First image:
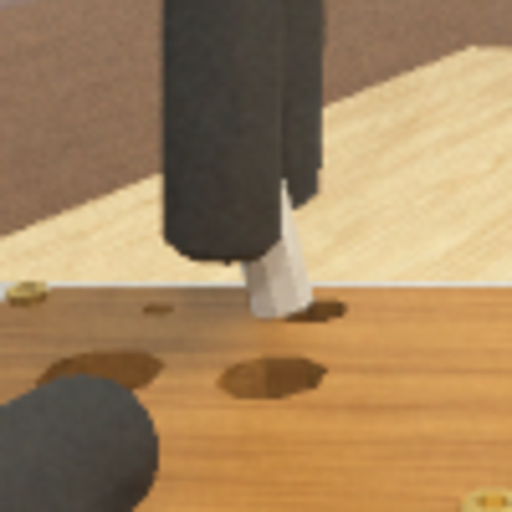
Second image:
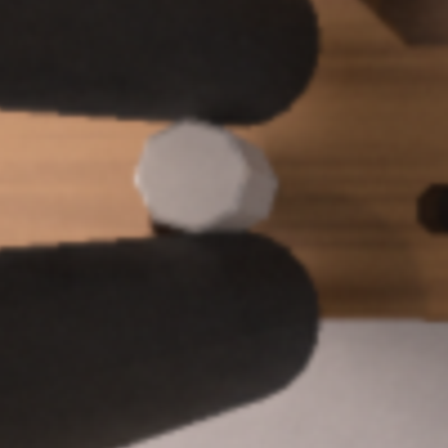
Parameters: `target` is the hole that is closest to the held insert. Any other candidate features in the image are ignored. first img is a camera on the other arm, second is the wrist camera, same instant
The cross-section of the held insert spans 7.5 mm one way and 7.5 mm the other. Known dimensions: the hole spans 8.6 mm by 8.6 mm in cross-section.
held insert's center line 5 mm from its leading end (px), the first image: (273, 270)
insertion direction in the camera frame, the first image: [0.11, 0.97, 0.21]
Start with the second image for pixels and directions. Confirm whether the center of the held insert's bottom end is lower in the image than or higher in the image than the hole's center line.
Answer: higher
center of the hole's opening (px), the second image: (197, 208)
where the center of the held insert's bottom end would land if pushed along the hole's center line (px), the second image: (234, 186)
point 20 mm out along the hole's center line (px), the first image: (297, 157)
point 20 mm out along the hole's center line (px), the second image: (127, 209)
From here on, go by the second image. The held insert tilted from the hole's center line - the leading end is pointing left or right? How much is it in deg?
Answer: 8° left
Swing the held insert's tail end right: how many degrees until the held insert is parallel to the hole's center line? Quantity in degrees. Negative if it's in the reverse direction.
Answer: -8
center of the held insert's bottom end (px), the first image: (283, 308)
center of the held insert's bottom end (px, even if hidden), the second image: (231, 186)
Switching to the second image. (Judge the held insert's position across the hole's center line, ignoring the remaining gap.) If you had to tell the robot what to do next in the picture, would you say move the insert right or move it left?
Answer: I'd say move it left.
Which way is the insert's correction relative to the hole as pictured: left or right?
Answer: Left
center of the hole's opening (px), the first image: (312, 311)
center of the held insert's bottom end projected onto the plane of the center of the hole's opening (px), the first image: (284, 316)
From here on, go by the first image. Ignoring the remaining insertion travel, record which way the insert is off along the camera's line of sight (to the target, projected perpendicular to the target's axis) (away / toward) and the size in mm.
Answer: Toward, 1 mm
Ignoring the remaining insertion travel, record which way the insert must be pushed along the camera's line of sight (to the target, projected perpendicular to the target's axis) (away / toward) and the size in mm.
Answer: Away, 1 mm
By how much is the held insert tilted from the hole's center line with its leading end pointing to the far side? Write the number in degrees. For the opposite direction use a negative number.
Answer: -1
